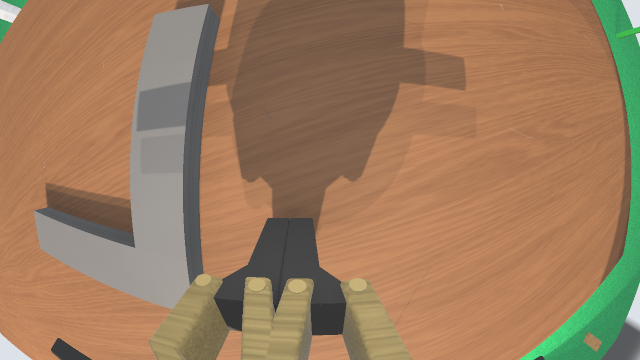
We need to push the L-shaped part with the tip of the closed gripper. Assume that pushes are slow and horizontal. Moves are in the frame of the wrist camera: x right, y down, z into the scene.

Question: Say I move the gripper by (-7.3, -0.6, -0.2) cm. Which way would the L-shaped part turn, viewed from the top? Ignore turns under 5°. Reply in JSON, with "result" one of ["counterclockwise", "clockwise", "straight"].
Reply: {"result": "straight"}

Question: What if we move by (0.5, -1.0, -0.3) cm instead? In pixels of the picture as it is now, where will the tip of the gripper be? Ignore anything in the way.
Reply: (303, 211)

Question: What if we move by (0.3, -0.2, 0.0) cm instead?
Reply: (299, 231)

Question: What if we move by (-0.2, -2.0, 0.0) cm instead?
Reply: (286, 184)

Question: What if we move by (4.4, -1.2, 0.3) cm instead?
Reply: (398, 205)
